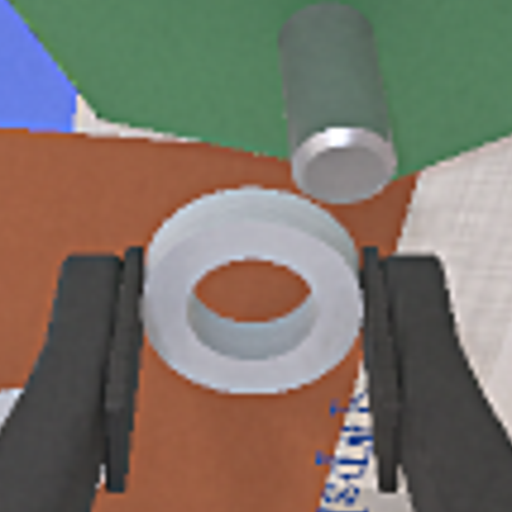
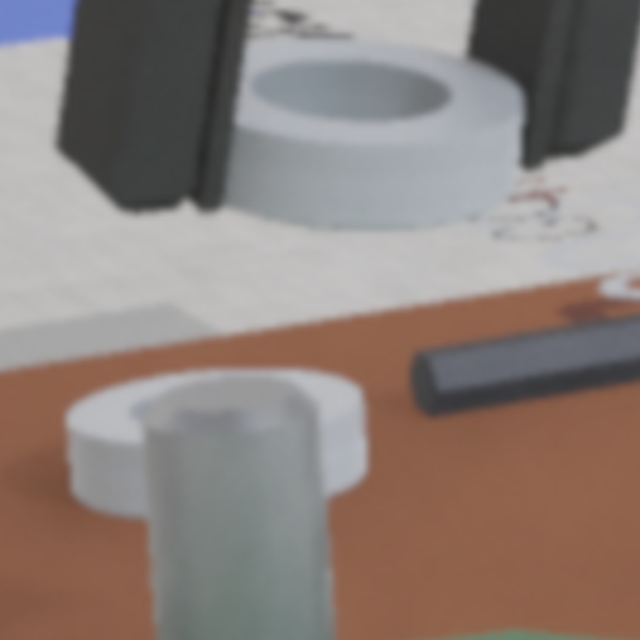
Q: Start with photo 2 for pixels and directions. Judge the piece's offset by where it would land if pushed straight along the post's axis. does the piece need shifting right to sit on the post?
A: no
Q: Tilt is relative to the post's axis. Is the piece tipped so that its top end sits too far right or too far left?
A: right
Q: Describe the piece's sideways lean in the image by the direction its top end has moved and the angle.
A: Right, 7°
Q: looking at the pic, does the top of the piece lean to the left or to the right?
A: right
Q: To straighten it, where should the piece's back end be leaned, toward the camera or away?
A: It should be leaned away from the camera.
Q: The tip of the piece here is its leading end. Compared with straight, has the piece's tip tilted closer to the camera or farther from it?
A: Farther from the camera.
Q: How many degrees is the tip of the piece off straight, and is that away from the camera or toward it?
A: 6°, away from the camera
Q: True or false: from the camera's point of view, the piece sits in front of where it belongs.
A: False
